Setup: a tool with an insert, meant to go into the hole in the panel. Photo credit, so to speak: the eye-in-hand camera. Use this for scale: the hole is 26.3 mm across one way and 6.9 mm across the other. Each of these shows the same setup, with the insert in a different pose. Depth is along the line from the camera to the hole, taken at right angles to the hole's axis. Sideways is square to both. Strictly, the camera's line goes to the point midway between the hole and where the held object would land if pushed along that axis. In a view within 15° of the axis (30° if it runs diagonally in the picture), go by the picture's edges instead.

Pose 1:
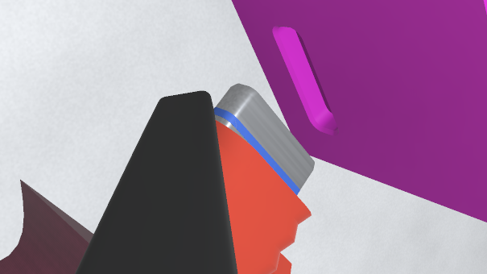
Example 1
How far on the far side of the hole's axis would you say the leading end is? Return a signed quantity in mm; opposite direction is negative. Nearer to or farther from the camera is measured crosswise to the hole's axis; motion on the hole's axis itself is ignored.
-5.0
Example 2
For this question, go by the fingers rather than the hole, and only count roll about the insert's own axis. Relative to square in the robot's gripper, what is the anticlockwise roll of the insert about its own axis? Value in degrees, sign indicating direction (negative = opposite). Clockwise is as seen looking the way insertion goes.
6
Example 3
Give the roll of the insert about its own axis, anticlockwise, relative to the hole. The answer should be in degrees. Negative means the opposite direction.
-1
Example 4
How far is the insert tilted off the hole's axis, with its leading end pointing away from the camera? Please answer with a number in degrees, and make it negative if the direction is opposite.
-8
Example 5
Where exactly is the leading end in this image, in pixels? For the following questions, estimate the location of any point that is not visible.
(277, 125)

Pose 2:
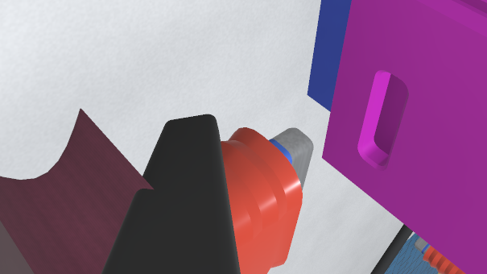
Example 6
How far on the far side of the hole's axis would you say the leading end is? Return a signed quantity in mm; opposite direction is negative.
0.4
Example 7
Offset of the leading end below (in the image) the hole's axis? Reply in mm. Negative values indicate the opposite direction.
-2.0
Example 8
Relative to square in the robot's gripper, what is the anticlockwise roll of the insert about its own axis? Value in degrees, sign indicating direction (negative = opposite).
-20
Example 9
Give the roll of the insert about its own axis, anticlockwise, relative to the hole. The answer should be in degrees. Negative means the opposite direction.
-2
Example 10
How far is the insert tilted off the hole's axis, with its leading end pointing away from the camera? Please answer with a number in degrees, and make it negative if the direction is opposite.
4
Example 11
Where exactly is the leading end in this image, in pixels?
(293, 176)

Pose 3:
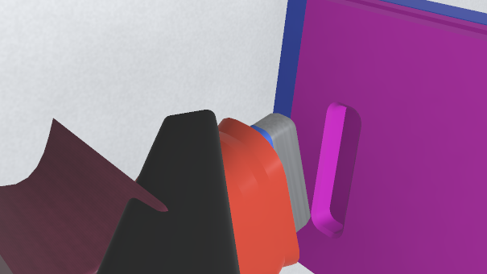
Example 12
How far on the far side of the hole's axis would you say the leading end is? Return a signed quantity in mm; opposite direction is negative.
3.4
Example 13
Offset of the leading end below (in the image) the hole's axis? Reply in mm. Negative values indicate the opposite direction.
-3.1
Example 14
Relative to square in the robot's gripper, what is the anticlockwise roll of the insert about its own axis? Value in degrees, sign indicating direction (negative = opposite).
0
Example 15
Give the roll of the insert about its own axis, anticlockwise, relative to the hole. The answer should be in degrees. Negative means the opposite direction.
2
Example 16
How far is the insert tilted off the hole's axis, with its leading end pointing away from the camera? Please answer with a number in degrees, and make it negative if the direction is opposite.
-13
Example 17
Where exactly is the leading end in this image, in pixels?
(292, 167)

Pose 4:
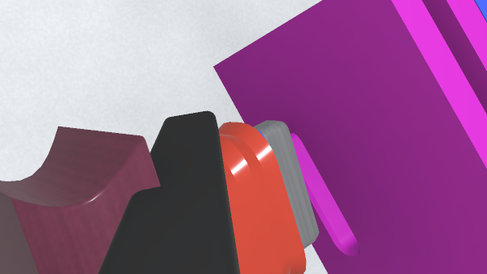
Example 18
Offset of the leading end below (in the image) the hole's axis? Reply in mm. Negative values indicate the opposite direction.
-5.1
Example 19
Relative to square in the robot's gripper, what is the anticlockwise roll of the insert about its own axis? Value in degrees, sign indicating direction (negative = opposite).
18
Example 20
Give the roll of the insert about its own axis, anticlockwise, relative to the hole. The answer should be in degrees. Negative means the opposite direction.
-14
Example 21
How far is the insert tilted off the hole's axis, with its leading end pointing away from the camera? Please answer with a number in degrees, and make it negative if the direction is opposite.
7
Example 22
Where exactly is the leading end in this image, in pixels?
(294, 178)

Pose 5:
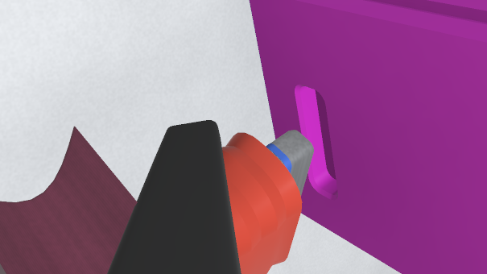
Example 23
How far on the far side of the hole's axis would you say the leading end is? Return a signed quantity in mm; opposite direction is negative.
-2.1
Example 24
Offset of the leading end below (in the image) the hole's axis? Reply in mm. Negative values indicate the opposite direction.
2.2
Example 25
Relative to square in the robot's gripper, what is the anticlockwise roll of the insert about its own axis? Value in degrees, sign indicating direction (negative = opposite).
-24
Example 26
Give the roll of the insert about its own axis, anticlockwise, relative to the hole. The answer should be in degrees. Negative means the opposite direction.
-24
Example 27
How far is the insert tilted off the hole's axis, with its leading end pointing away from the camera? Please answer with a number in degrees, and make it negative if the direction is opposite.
0
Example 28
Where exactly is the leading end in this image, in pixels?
(294, 174)

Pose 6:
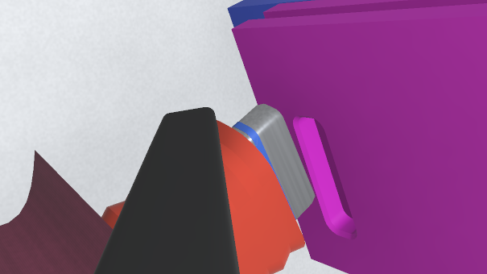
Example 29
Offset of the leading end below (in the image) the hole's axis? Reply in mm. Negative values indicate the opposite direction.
-8.0
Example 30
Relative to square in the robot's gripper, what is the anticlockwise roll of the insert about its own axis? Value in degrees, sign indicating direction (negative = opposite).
0
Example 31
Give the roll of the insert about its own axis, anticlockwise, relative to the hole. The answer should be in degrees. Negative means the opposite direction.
-13
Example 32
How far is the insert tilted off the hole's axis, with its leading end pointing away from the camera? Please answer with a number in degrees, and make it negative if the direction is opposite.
-12
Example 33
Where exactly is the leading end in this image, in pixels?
(289, 152)
